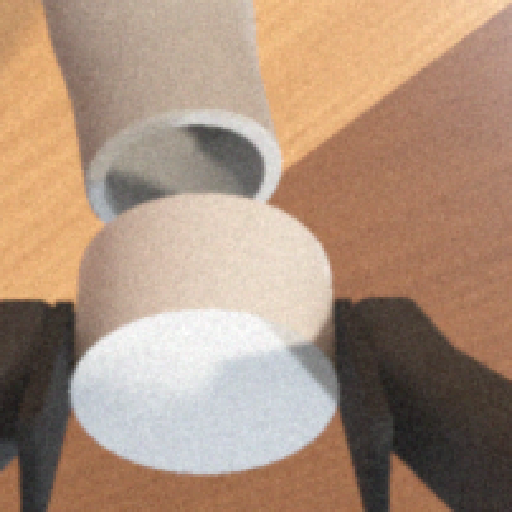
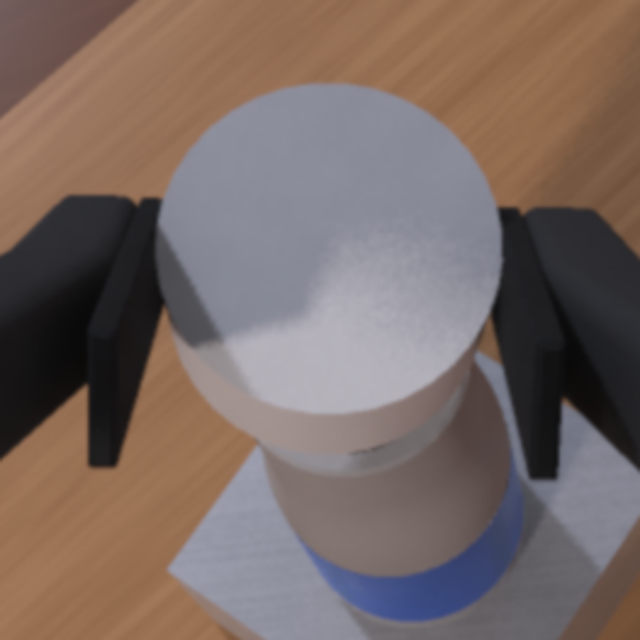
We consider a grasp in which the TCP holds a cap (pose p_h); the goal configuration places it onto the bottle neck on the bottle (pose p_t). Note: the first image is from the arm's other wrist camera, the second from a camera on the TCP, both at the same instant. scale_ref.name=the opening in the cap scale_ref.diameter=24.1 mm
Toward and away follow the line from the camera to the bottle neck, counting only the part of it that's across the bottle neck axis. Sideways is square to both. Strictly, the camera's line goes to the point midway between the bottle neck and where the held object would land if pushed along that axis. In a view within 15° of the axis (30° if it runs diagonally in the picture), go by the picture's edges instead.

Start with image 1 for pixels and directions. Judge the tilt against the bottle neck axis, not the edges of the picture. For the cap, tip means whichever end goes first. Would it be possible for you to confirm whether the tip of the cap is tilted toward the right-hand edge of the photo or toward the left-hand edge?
It is tilted toward the right-hand edge.

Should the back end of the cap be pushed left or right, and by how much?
Right, 8°

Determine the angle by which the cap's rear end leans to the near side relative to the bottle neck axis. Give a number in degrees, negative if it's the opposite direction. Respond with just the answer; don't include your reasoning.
6

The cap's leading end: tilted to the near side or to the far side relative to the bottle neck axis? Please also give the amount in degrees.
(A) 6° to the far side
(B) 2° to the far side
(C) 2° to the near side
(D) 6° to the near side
A

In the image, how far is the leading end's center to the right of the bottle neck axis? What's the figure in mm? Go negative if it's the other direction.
0
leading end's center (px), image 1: (204, 280)
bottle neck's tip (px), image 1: (184, 181)
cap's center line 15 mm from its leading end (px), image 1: (204, 390)
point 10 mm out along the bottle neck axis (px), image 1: (199, 250)
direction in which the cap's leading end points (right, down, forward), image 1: [-0.02, -0.77, 0.63]
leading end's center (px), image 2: (327, 299)
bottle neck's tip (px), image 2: (348, 357)
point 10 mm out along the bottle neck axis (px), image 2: (332, 319)
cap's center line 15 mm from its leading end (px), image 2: (328, 247)
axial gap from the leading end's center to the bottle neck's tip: 14 mm
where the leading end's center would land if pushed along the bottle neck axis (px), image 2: (349, 353)
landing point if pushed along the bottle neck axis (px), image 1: (184, 183)
